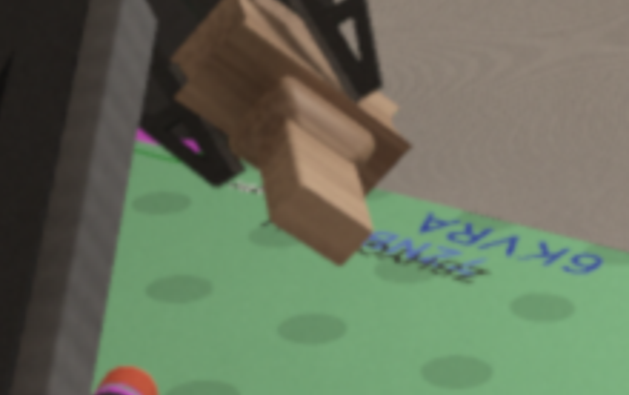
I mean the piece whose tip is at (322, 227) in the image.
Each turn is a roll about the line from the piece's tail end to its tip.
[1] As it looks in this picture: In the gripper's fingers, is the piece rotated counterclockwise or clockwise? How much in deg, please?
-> 18° counterclockwise

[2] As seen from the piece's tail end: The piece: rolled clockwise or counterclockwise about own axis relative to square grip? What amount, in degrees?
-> 18° clockwise

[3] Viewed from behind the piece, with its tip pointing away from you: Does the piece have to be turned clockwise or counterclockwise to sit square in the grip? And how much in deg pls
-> 18° counterclockwise

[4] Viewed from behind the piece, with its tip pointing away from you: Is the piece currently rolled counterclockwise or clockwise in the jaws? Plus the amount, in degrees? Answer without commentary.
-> 18° clockwise
